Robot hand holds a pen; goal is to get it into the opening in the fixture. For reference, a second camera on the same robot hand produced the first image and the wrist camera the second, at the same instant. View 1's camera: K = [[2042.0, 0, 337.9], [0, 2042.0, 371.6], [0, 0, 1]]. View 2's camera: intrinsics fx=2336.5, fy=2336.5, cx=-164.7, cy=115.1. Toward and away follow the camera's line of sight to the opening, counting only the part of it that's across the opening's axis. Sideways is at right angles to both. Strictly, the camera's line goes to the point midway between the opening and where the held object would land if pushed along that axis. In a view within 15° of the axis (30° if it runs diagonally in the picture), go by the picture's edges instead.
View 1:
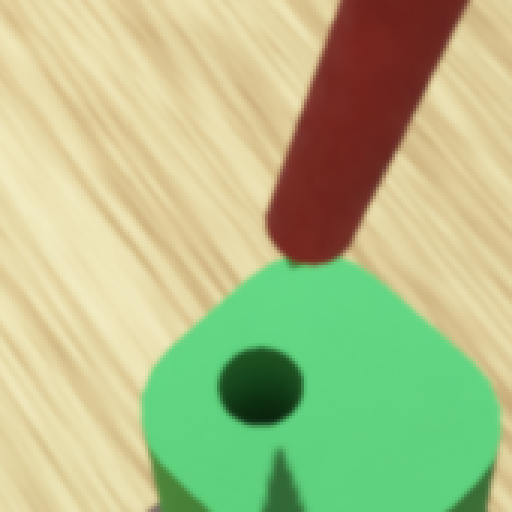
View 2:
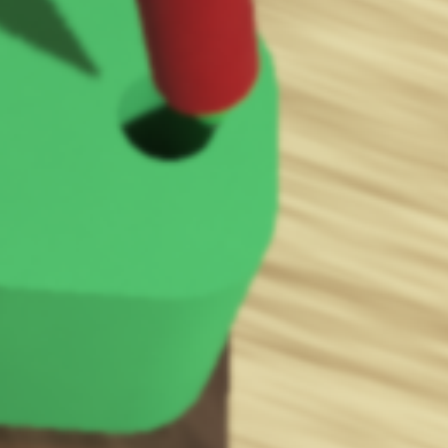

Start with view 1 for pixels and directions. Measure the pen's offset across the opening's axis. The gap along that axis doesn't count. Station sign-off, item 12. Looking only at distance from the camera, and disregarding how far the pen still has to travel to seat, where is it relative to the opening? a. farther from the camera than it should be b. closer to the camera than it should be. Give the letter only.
a
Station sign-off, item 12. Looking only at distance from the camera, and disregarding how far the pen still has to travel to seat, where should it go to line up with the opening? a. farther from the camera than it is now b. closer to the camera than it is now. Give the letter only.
b
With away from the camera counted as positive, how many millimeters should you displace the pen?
-7.4 mm
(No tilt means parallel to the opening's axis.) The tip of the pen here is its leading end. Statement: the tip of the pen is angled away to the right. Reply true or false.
false
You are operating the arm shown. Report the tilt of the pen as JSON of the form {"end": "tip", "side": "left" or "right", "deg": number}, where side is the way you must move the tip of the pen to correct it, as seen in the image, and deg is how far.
{"end": "tip", "side": "right", "deg": 9}
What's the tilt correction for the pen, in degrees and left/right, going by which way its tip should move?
9° right
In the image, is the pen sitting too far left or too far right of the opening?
Right
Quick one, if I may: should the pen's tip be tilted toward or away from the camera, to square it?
Toward
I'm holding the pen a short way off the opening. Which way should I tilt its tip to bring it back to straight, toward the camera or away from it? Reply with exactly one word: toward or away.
toward
